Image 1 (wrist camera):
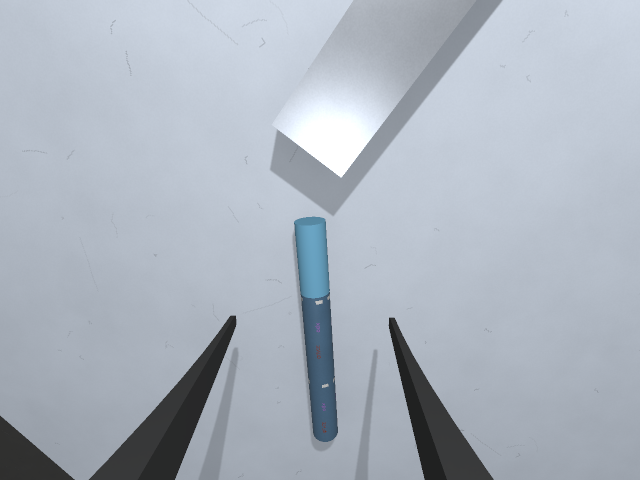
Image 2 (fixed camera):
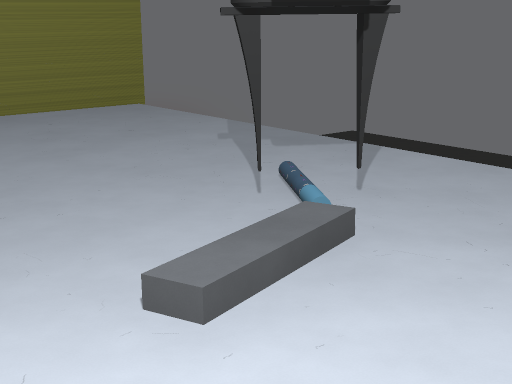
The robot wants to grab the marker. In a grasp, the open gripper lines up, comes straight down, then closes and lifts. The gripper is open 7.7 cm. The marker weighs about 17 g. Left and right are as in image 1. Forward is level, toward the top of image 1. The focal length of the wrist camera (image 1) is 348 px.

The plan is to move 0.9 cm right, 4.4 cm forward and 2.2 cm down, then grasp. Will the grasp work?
Yes.

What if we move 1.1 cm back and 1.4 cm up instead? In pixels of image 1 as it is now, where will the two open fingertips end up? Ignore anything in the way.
(230, 355) and (391, 357)

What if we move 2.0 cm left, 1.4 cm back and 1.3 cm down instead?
(208, 328) and (347, 329)
